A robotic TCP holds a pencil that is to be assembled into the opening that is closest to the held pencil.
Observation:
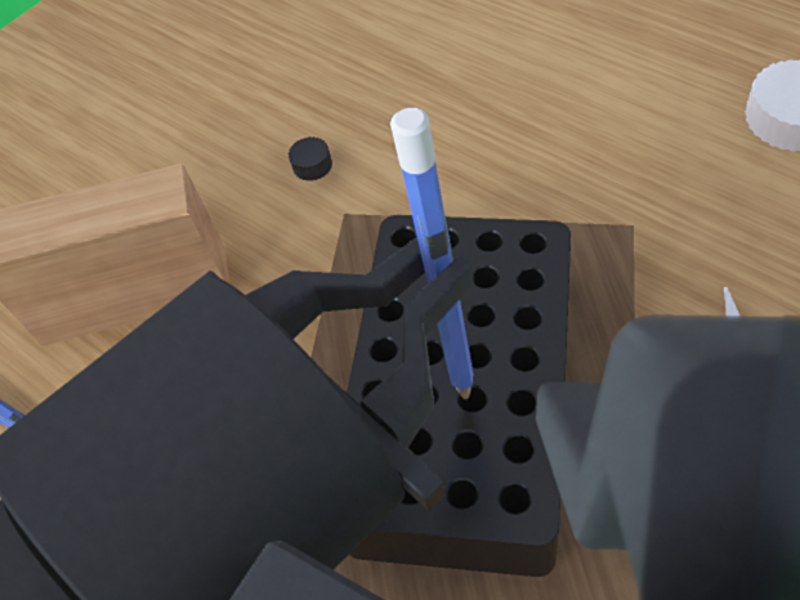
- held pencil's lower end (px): [466, 400]
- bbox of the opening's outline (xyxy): [458, 385, 486, 411]
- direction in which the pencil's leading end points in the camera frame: [0.11, 0.54, 0.83]
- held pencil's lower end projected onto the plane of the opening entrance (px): [466, 403]
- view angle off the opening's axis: 26°
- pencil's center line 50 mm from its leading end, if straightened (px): [456, 329]

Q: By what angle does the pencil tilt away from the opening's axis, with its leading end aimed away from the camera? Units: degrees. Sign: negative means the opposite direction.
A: 1
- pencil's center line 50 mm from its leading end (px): [452, 333]

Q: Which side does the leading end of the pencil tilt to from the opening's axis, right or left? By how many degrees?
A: right, 2°

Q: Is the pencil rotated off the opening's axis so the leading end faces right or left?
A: right
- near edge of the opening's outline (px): [474, 411]
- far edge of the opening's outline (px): [470, 385]

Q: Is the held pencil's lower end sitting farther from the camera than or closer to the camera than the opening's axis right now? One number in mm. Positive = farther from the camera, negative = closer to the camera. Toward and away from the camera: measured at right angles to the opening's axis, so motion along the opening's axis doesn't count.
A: -1.8

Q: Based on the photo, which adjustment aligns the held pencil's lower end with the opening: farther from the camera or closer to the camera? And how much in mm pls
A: farther, 1.8 mm
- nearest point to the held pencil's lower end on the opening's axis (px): [472, 395]
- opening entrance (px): [472, 398]
